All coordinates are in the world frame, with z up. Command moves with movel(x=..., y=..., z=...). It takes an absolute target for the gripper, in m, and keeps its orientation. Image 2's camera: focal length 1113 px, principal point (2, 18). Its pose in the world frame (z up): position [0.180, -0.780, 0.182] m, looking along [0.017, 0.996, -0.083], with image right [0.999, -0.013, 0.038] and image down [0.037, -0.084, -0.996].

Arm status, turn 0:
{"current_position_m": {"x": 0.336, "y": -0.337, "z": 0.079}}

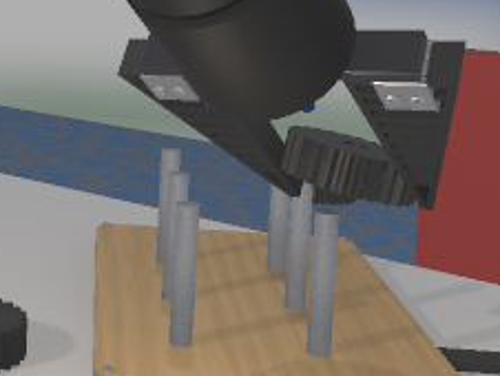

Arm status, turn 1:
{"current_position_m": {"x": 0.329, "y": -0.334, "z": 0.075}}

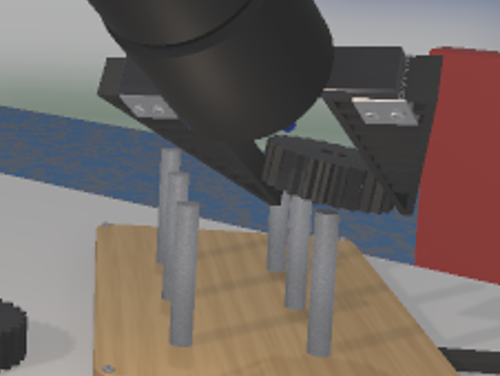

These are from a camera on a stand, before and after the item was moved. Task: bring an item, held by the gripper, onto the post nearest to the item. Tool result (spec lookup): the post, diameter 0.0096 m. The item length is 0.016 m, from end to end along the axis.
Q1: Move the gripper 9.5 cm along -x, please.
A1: movel(x=0.234, y=-0.334, z=0.075)
